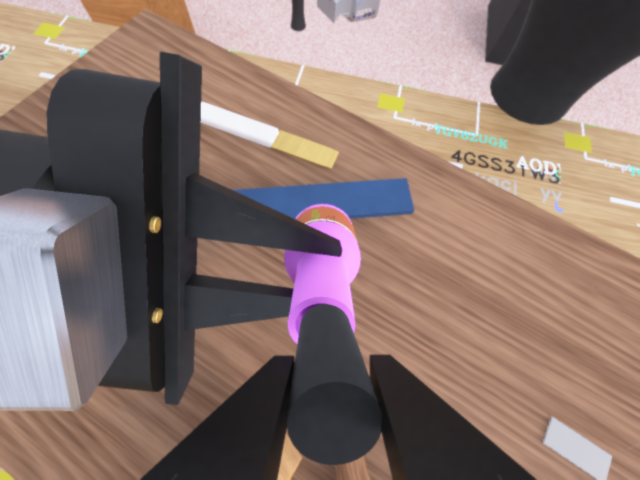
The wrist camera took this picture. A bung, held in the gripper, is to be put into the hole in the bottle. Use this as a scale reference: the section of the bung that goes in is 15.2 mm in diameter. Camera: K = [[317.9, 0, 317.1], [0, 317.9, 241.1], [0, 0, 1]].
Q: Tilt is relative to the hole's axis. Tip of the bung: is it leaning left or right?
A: Left.
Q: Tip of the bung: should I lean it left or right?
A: Right.
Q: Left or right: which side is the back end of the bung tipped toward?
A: Right
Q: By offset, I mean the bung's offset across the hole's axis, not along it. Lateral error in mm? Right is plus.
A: 1.0 mm
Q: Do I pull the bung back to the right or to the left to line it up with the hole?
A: left
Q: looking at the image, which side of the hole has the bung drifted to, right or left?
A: right
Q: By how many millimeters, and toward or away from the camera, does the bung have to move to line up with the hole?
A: 3.0 mm away from the camera.
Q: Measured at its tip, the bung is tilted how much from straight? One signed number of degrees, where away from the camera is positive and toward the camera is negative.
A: +10.0°
